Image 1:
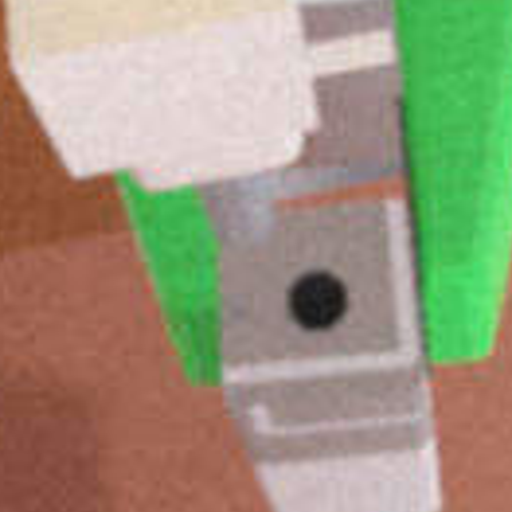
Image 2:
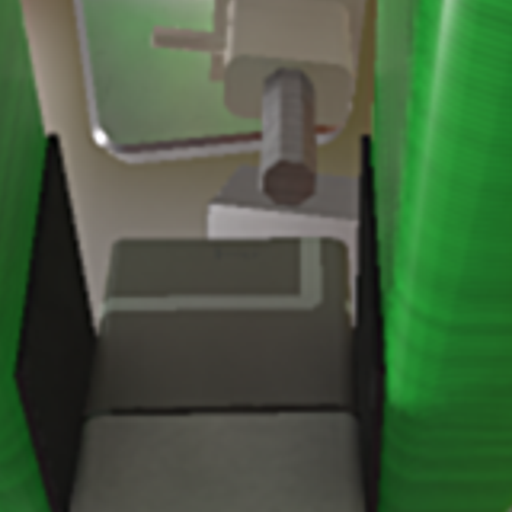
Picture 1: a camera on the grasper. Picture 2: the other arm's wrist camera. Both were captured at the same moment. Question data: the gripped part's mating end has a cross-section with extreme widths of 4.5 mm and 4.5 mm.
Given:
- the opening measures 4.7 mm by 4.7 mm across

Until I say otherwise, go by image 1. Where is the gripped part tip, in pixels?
(242, 216)
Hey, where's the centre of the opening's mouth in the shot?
(317, 300)
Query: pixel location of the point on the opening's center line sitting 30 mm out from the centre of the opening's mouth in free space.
(279, 151)
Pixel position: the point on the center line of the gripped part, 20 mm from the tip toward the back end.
(204, 110)
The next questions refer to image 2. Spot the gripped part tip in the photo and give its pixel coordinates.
(288, 183)
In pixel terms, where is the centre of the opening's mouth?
(234, 330)
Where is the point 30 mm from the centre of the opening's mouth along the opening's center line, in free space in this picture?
(242, 113)
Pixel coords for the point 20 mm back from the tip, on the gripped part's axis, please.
(288, 70)
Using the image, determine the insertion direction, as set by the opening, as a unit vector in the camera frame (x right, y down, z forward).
[0.10, 0.66, -0.74]
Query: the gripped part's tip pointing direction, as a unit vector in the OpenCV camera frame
[0.10, 0.63, -0.77]
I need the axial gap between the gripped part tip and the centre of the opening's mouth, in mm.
18.8
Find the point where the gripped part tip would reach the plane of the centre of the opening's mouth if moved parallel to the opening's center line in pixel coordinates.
(290, 327)
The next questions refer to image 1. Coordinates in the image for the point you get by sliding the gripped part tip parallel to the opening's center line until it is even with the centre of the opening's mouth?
(270, 303)
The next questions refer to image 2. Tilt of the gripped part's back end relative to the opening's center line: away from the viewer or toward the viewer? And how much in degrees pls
2° away
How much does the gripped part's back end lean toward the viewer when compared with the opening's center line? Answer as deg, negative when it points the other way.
-2
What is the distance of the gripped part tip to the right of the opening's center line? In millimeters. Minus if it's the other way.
4.0
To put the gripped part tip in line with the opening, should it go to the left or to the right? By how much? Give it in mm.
4.0 mm left
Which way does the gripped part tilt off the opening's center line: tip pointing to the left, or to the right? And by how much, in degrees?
0°
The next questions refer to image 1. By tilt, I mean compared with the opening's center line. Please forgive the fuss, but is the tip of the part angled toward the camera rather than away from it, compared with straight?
No
